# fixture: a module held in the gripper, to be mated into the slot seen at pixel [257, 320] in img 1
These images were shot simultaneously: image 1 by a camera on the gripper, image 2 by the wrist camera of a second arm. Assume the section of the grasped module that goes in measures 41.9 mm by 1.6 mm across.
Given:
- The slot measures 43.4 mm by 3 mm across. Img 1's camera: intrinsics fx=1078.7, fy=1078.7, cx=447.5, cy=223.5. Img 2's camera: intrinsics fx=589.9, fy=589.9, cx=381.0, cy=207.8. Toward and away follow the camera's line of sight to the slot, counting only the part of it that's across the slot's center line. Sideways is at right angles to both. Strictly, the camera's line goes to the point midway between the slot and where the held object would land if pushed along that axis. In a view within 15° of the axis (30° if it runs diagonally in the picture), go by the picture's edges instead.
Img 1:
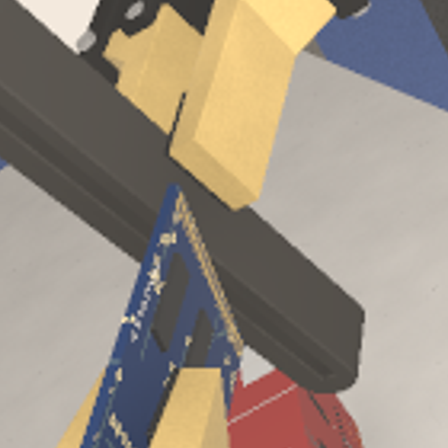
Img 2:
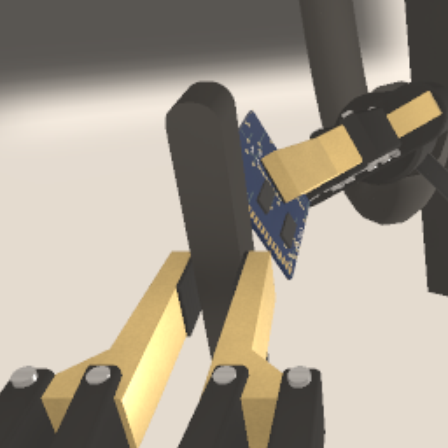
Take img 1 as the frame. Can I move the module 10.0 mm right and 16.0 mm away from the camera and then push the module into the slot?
Not yet. Roll the module 26.4° counterclockwise, as seen from its rear end. Then make that move, and guide it straight in.
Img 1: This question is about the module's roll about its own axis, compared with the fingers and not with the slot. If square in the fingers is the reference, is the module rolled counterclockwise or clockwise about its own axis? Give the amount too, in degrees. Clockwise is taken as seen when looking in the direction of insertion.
counterclockwise, 6.1°
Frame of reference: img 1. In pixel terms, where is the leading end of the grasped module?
x=210, y=270
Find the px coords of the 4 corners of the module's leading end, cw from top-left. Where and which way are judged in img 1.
x=169, y=183, x=179, y=183, x=244, y=343, x=236, y=343
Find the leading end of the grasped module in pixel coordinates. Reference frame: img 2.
x=254, y=227
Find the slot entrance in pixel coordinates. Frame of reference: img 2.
x=225, y=177
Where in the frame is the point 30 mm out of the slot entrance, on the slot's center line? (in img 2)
x=247, y=134
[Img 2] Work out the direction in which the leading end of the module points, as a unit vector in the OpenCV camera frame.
[0.00, 0.47, -0.88]
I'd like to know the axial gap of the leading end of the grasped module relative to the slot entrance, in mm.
2.8 mm
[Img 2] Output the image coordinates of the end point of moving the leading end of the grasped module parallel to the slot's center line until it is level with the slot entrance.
x=252, y=232
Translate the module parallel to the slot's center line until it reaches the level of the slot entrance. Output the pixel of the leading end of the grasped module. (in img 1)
x=213, y=257
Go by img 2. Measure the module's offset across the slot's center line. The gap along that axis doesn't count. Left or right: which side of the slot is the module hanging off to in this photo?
right
